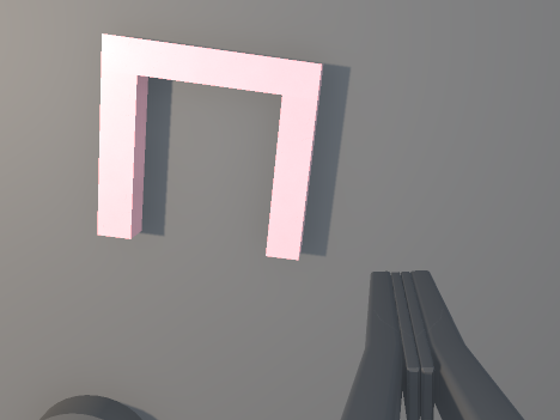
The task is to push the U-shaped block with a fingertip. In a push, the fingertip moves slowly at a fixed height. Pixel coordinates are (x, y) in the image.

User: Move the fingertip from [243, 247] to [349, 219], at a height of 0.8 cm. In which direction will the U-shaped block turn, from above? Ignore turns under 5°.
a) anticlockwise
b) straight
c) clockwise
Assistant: a
